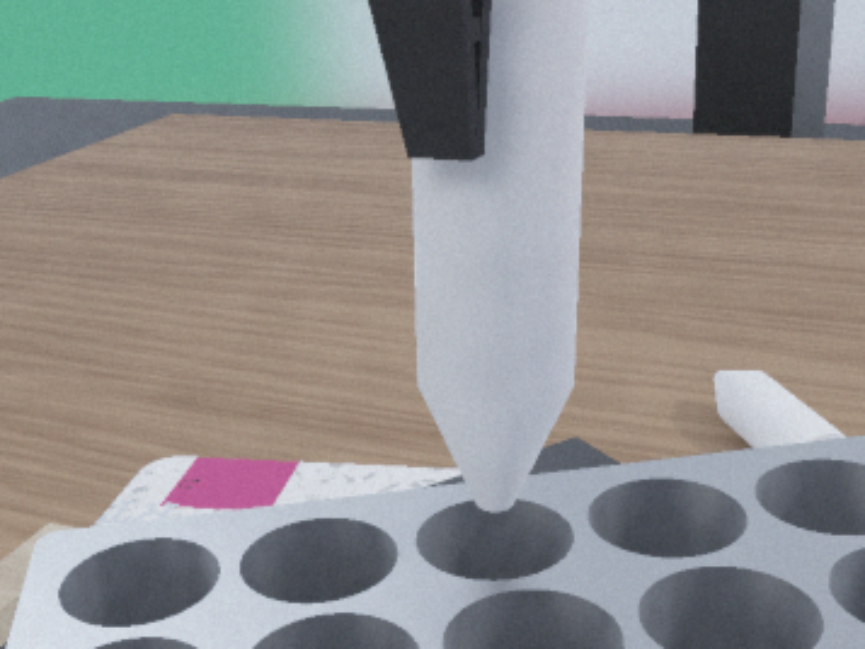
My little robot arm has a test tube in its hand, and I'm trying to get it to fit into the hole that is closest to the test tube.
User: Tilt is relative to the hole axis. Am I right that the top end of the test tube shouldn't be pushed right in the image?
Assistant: Yes

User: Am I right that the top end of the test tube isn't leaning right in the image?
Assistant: No

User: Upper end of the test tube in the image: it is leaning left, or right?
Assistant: right
